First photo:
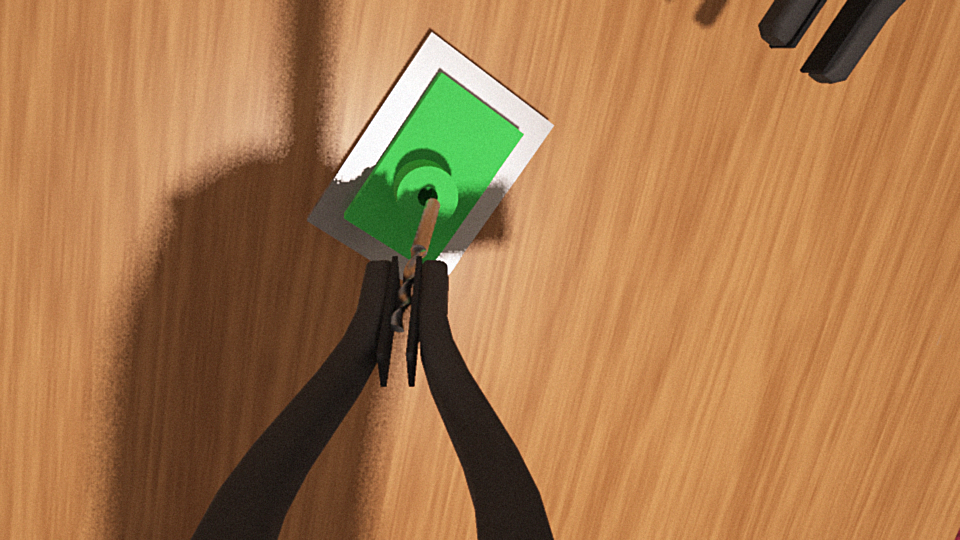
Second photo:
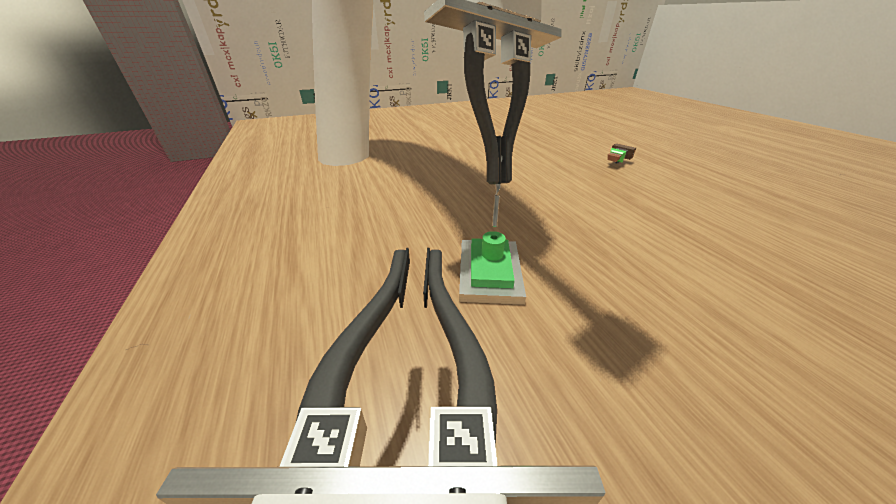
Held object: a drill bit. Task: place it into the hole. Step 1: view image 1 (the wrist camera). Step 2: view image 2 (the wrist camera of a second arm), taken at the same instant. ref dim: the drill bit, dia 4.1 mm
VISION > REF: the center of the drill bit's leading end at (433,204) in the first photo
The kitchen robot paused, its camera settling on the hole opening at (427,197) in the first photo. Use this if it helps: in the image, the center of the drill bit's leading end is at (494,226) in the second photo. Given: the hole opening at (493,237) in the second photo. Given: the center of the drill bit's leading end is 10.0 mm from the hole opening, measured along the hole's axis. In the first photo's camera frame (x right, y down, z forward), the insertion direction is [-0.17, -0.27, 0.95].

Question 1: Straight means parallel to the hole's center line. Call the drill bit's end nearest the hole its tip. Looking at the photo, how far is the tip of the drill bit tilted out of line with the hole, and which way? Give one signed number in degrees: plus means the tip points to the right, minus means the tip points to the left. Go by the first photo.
16°
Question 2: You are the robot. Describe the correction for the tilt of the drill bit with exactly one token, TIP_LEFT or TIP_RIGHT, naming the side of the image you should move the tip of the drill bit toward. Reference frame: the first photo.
TIP_LEFT
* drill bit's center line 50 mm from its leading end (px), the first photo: (397,322)
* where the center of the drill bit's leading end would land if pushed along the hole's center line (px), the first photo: (428,197)
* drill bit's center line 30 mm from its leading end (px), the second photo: (497,186)
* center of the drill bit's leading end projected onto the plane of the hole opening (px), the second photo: (493,237)
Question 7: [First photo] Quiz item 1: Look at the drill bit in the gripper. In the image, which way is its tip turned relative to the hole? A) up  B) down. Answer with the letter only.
A
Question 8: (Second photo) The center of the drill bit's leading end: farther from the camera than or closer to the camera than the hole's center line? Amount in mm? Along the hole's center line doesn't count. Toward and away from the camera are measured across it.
closer, 0.1 mm
